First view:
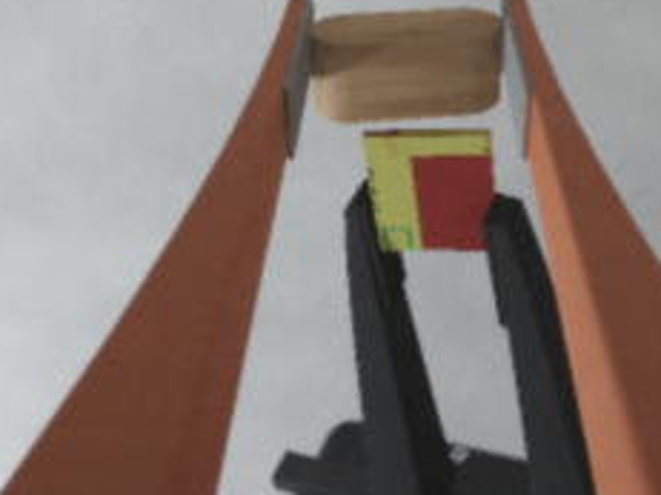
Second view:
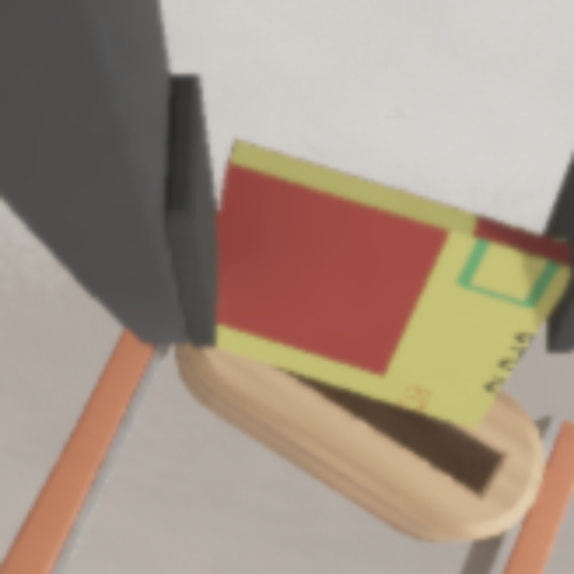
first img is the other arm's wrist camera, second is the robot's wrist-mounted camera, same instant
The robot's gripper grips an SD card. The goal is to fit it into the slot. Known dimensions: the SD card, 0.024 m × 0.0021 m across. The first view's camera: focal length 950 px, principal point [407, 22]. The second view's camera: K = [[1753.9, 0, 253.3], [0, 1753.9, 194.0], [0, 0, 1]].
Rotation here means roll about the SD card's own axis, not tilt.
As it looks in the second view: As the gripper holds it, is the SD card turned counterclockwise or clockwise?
Clockwise
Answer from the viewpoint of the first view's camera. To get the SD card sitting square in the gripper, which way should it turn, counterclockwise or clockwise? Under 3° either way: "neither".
Clockwise
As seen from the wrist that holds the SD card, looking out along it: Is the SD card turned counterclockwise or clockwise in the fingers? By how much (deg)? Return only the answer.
Clockwise, 15.3°
